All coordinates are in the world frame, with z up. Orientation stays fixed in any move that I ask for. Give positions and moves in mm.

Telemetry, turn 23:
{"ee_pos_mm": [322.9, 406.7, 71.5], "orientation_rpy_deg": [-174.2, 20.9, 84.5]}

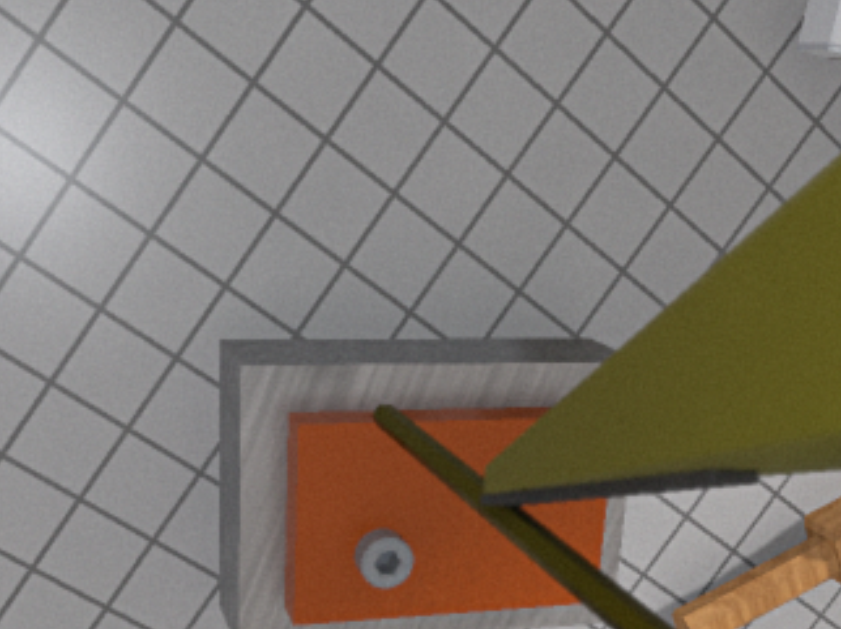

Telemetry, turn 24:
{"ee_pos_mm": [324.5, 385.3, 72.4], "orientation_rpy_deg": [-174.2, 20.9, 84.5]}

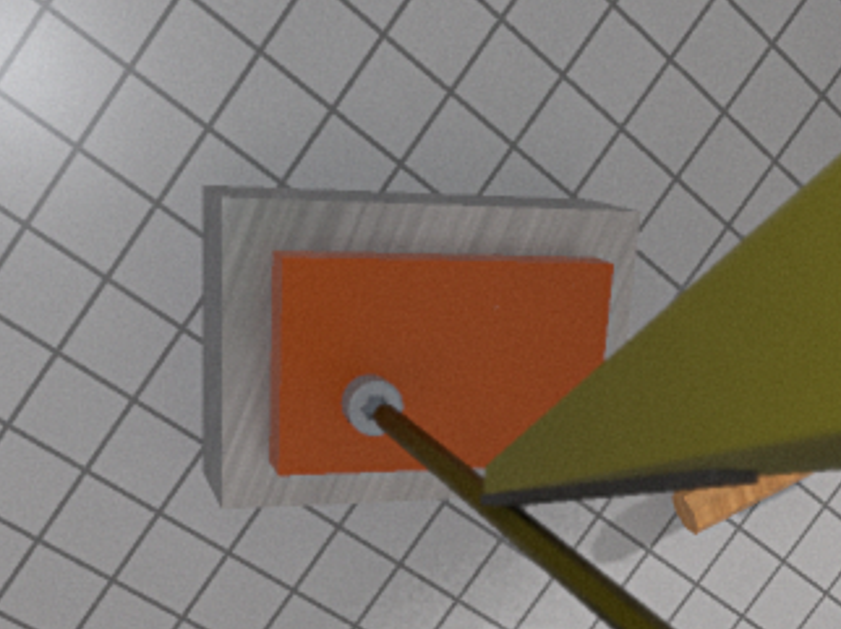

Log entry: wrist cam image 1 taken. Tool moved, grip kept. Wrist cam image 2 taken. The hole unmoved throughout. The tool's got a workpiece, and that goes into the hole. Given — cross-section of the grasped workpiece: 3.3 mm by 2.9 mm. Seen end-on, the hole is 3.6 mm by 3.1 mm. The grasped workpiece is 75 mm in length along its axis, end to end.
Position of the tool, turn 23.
[322.9, 406.7, 71.5]

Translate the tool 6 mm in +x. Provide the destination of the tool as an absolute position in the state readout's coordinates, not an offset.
[330.5, 385.3, 72.4]
